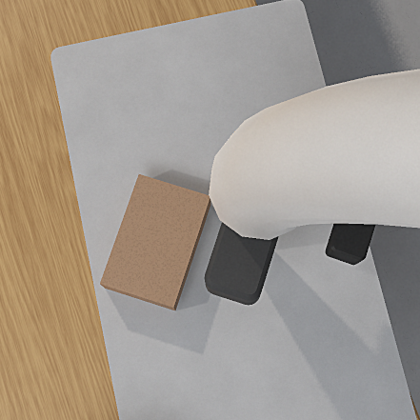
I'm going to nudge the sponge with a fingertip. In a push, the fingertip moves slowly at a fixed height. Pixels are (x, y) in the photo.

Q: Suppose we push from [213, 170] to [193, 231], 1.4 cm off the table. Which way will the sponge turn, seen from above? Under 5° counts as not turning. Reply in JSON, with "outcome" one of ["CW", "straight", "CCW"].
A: {"outcome": "CW"}
